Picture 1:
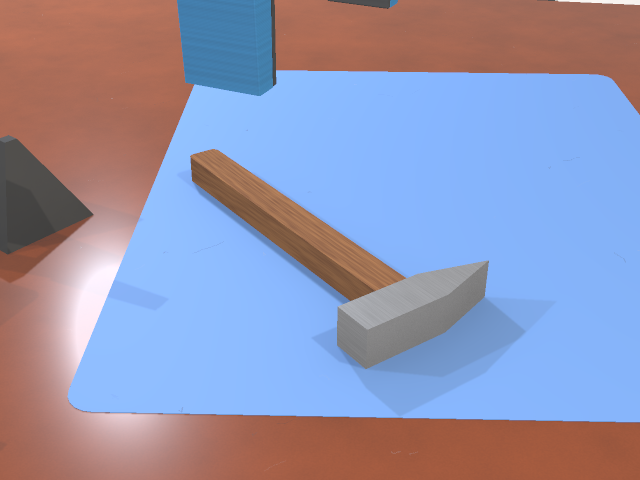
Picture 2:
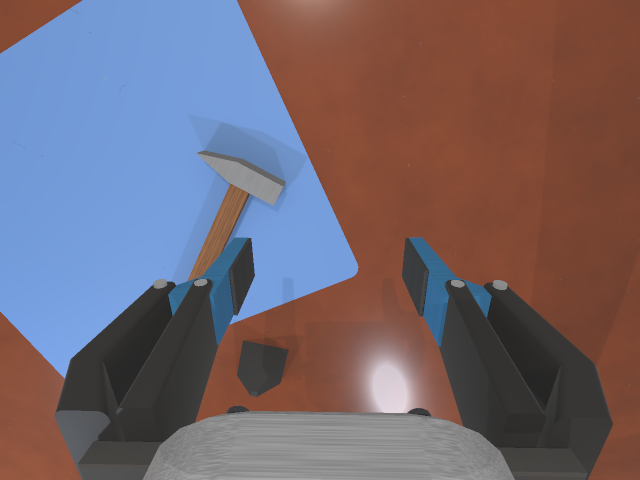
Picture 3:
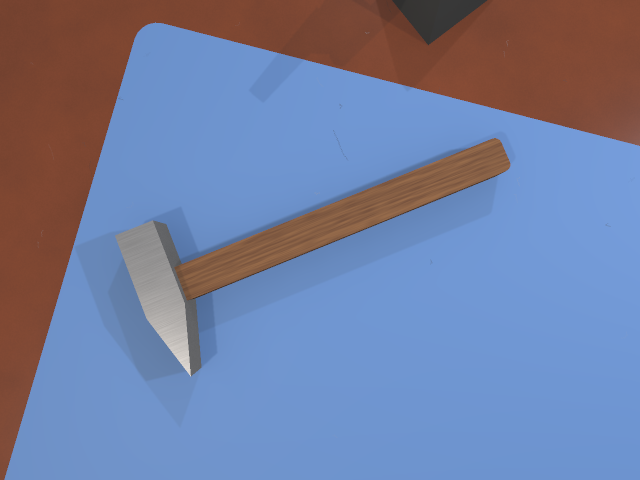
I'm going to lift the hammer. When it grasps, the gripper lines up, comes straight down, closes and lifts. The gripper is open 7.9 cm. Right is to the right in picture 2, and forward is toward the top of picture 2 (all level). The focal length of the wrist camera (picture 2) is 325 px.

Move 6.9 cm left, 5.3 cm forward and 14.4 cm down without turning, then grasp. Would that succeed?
No.
